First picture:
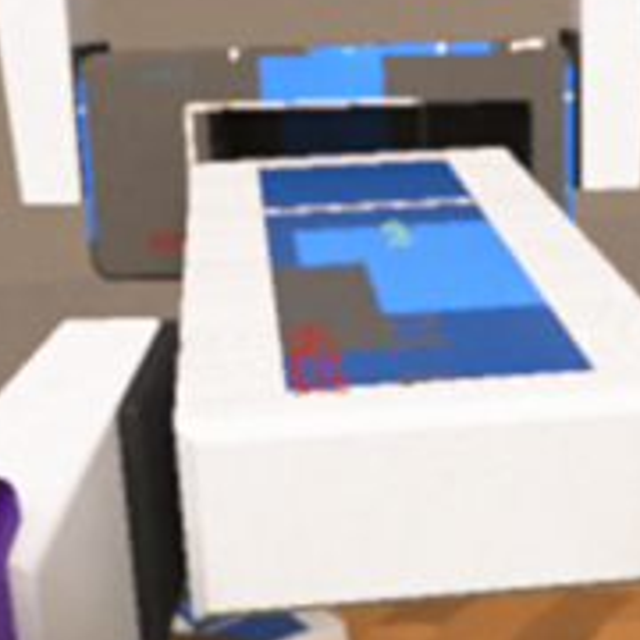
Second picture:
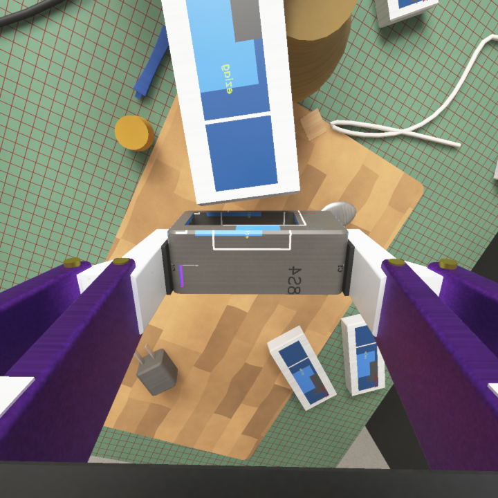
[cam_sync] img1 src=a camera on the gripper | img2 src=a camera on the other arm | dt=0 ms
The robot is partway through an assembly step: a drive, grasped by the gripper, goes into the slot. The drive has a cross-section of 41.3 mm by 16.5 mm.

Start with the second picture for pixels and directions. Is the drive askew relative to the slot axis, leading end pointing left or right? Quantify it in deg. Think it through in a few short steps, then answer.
Leading end at (248, 198)
50 mm back along its center line: (231, 67)
If it were straight, that would be at (247, 62)
The difference has a component of 16.4 px left
At about 2.67 px/mm, that's 16.4 / 2.67 = 6.1 mm
Its rear end leans asin(6.1 / 50) = 7° that way, so its leading end points right
So: right, 7°
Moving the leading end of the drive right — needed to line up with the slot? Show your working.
Leading end at (248, 198), slot at (242, 218)
Gap along the axis ≈ 7.4 mm
Pushed straight in, it lands at (249, 215)
Its miss has a component of 6.5 px right
Scale that way ≈ 2.35 px/mm
Offset = 6.5 / 2.35 = 2.8 mm
So: no
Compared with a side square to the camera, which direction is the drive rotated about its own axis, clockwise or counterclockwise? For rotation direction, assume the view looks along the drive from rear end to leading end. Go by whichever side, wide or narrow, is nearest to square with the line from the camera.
clockwise
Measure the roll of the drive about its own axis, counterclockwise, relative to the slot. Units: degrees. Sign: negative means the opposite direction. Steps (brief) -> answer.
Across its leading end, its midline runs from (203, 204) to (294, 192)
Matched to the slot, that would run from (204, 204) to (294, 192)
So it's rolled about 0°
So: 0
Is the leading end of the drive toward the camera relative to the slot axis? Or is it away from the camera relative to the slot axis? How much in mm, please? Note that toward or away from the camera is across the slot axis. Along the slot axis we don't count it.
away, 4.4 mm
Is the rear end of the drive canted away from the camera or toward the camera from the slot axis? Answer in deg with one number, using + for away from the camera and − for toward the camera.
7
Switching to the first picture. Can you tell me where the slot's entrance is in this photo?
(371, 176)
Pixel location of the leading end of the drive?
(351, 215)
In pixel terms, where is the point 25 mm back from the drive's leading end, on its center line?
(368, 262)
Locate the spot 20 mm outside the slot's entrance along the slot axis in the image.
(365, 191)
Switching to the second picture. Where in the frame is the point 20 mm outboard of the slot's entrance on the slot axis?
(241, 169)
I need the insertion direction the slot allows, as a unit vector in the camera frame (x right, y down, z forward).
[0.01, 0.93, 0.36]
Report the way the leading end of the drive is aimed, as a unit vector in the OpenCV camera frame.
[0.13, 0.96, 0.25]
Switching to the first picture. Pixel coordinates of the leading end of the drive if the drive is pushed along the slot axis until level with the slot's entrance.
(354, 209)
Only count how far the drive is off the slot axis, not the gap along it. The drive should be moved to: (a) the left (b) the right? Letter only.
b
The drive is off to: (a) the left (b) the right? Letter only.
a
